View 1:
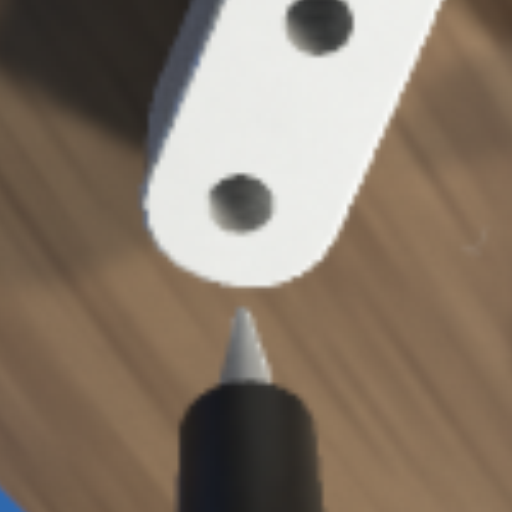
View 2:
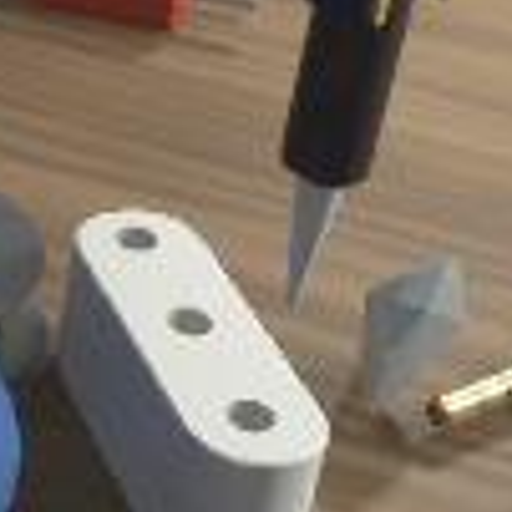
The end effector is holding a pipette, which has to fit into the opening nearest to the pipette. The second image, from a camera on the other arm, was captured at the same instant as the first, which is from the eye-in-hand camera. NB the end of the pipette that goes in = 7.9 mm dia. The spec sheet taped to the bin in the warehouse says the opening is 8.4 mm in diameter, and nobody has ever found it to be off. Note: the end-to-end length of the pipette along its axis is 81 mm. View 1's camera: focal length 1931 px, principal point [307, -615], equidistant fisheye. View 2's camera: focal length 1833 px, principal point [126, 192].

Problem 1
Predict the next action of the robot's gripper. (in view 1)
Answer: Move the pipette 2.6 mm towards the camera. Then push it straight in.
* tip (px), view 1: [242, 313]
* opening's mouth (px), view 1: [240, 204]
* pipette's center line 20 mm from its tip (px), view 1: [246, 405]
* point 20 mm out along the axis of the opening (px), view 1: [240, 279]
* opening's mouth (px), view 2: [250, 415]
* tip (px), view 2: [289, 305]
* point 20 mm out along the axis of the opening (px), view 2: [273, 315]
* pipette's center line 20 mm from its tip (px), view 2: [316, 196]
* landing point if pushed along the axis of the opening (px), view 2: [263, 424]
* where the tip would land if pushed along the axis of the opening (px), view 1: [241, 223]

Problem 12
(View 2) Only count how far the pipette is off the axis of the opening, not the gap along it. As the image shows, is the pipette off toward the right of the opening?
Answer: Yes

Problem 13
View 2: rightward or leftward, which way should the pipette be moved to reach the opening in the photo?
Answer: leftward
